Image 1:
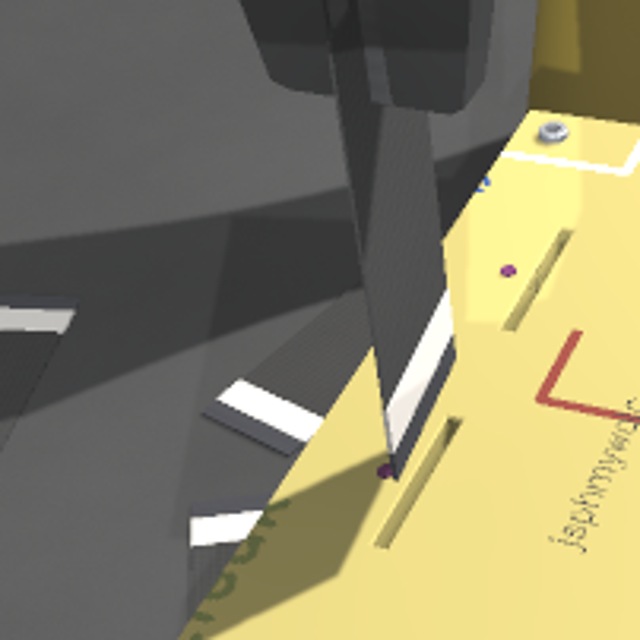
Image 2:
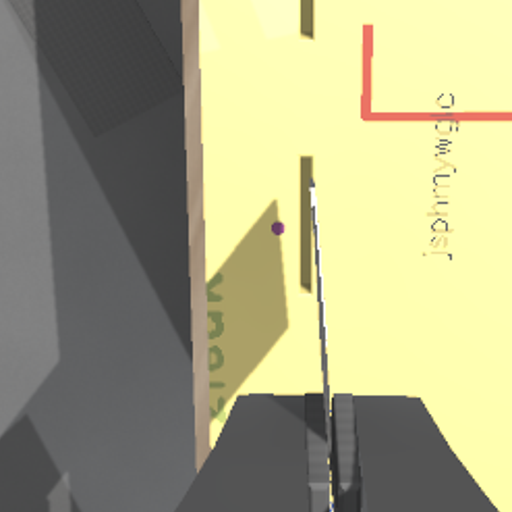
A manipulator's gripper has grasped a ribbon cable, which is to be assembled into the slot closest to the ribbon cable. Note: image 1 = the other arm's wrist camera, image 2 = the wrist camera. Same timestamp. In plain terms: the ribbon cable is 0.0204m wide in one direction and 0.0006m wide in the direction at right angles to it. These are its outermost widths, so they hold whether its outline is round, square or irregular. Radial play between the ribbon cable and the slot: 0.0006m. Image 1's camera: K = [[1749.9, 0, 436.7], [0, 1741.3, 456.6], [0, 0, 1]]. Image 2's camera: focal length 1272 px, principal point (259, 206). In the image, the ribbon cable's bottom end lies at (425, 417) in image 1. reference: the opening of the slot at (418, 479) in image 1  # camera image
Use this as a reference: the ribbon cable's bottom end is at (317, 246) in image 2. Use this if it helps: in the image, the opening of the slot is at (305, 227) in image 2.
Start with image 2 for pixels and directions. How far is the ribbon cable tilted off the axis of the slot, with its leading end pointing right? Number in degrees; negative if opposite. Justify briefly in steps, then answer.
Leading end at (317, 246)
50 mm back along its center line: (329, 442)
If it were straight, that would be at (329, 442)
The difference has a component of 0.0 px left
At about 9.83 px/mm, that's 0.0 / 9.83 = 0.0 mm
Its back end leans asin(0.0 / 50) = 0° that way
Answer: 0
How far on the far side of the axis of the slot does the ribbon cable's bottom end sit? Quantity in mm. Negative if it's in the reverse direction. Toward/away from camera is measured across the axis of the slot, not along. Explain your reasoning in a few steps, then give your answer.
Image 2: leading end at (317, 246), slot at (305, 227)
Image 1: leading end at (425, 417), slot at (418, 479)
Let g be the gap along the axis, d the offset away from image 2's camera, and s the offset to the right in image 2
s ≈ 1.6 mm
In image 2 it looks 2.7 mm out along the axis: 0.38 g + 0.92 d - 0.01 s = 2.7
In image 1 it looks 6.6 mm out along the axis: 0.72 g - 0.62 d - 0.3 s = 6.6
Solving: g = 9.1 mm, d = -0.8 mm
Answer: -0.8
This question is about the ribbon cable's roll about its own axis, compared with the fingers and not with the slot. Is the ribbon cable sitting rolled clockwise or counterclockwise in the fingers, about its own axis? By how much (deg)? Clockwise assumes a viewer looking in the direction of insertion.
6 deg counterclockwise
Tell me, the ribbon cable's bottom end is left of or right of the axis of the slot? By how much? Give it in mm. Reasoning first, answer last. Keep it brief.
Leading end at (317, 246), slot at (305, 227)
Gap along the axis ≈ 9.1 mm
Pushed straight in, it lands at (316, 221)
Its miss has a component of 10.8 px right
Scale that way ≈ 6.9 px/mm
Offset = 10.8 / 6.9 = 1.6 mm
Answer: 1.6 mm right
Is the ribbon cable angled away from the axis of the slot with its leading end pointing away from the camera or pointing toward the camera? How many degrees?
0 deg
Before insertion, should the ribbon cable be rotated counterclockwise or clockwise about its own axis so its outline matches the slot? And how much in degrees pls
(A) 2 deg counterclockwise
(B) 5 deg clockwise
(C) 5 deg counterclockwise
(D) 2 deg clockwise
B
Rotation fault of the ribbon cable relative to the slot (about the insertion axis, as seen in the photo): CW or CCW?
CCW
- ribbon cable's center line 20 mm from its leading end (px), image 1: (406, 271)
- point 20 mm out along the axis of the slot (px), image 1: (398, 342)
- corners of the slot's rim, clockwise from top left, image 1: (447, 416), (461, 419), (386, 547), (371, 544)
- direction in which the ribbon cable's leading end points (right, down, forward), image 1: [0.09, 0.73, 0.68]
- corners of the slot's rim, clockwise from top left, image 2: (299, 157), (311, 157), (311, 294), (299, 294)
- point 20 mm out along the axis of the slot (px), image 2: (308, 286)
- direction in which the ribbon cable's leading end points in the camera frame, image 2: [0.02, -0.37, 0.93]
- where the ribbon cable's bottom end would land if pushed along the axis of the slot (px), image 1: (433, 477)
